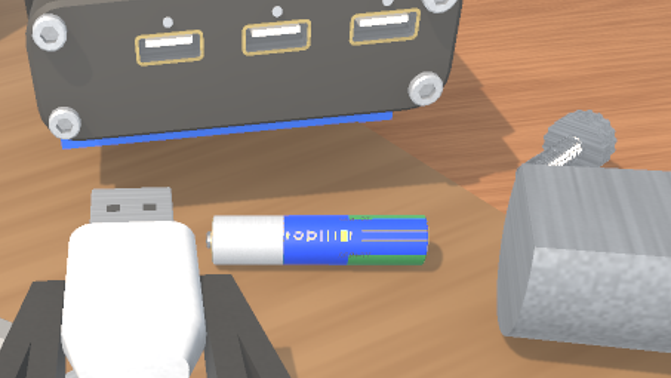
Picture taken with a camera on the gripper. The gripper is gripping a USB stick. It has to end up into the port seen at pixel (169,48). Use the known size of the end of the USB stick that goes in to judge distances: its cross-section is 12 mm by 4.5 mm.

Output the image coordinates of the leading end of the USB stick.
x=131, y=200

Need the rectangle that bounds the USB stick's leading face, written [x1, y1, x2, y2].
[91, 186, 171, 213]

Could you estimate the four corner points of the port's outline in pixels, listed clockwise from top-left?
x=138, y=38, x=199, y=32, x=200, y=56, x=140, y=62

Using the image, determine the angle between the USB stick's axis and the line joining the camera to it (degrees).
32°

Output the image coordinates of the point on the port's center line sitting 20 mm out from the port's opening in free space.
x=175, y=90

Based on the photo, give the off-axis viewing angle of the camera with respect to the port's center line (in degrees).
22°

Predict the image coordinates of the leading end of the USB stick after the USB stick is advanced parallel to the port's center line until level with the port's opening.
x=127, y=56

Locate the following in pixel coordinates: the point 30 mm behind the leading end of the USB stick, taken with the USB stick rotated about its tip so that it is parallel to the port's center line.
x=135, y=328

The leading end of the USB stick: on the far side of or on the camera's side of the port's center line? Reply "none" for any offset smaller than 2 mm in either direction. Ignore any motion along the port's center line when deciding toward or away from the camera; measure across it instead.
none

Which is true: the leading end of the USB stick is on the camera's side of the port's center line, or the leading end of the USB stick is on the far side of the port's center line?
far side

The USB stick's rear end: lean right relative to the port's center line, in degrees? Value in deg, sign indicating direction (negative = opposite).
-1

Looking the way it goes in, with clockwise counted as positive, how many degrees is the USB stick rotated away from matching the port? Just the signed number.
+4

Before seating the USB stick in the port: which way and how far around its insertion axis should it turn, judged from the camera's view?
counterclockwise 4°

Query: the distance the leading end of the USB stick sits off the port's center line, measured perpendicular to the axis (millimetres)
8.8 mm
